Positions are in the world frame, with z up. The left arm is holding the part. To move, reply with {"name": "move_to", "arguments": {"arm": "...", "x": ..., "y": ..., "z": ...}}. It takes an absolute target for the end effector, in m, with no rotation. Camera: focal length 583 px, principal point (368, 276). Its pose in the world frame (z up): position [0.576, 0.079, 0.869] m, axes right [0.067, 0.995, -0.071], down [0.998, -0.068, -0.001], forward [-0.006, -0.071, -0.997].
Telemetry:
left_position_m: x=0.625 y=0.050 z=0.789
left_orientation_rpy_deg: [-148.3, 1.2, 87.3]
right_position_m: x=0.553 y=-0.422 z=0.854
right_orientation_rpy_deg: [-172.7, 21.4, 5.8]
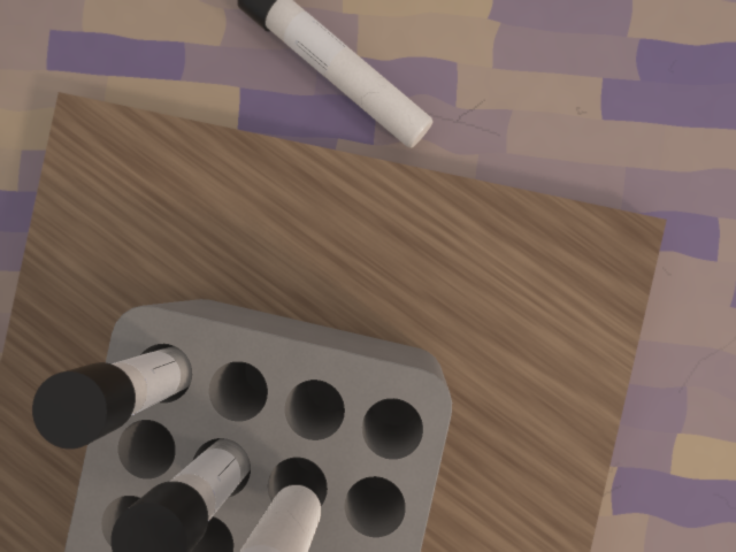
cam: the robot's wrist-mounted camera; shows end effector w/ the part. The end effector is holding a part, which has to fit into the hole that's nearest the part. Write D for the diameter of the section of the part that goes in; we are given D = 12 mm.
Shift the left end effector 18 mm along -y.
{"name": "move_to", "arguments": {"arm": "left", "x": 0.625, "y": 0.032, "z": 0.789}}
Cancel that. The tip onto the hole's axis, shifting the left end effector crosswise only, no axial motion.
{"name": "move_to", "arguments": {"arm": "left", "x": 0.622, "y": 0.049, "z": 0.789}}
